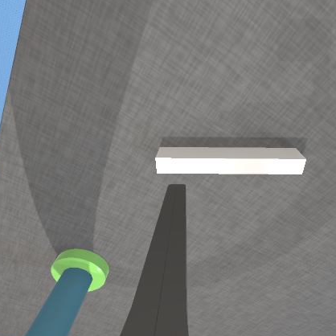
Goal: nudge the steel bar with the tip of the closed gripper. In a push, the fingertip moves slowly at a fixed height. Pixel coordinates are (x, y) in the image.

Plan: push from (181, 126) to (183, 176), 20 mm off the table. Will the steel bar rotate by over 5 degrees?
Yes.

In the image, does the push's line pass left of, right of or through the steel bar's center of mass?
Left of it

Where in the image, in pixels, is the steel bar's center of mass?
(228, 160)

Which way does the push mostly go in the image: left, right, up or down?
down
